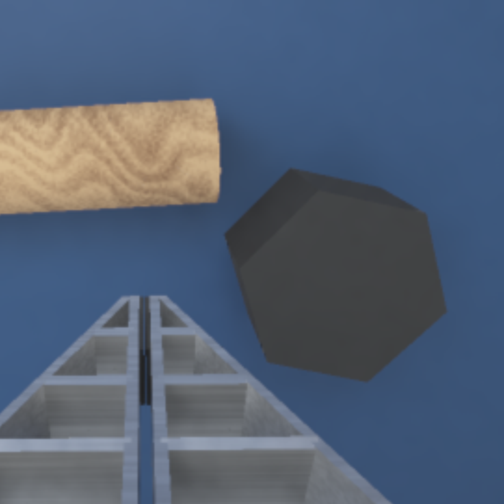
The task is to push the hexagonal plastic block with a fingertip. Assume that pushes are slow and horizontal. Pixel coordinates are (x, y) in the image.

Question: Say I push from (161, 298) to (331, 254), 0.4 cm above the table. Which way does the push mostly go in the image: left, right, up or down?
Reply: right

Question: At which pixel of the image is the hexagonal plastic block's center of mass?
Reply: (326, 270)

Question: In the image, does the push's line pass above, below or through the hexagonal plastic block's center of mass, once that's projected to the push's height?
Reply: Through it

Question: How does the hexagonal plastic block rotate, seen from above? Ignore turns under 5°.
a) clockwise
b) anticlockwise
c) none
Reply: c
